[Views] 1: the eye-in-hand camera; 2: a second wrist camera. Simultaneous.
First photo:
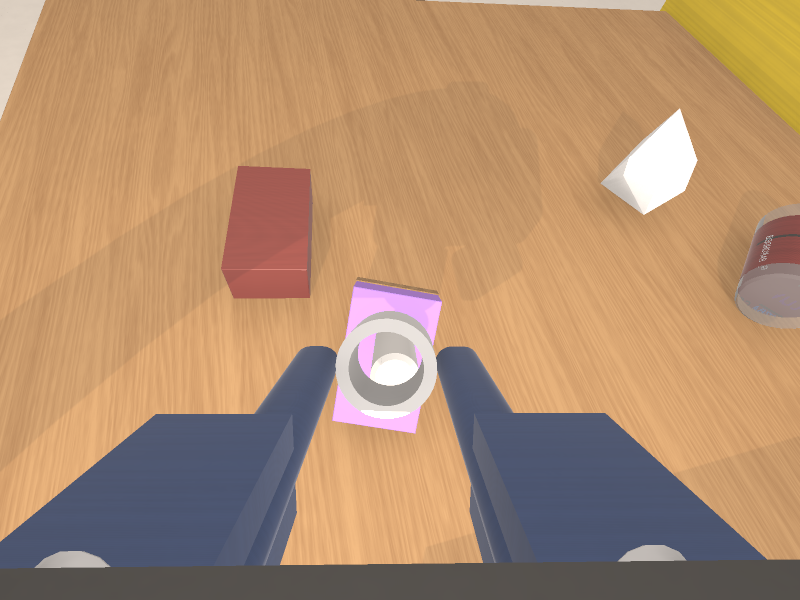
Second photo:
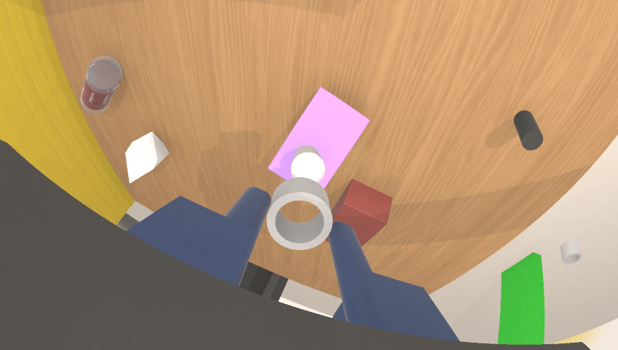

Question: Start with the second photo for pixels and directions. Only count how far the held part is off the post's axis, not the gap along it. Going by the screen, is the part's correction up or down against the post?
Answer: The correction is up on the screen.
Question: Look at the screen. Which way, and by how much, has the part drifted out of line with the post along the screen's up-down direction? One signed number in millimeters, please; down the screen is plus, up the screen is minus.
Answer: +15 mm
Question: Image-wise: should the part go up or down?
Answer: Up
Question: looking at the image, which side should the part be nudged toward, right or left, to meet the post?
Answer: right
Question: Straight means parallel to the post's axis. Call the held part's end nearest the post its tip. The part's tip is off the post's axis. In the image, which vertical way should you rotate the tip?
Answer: Down
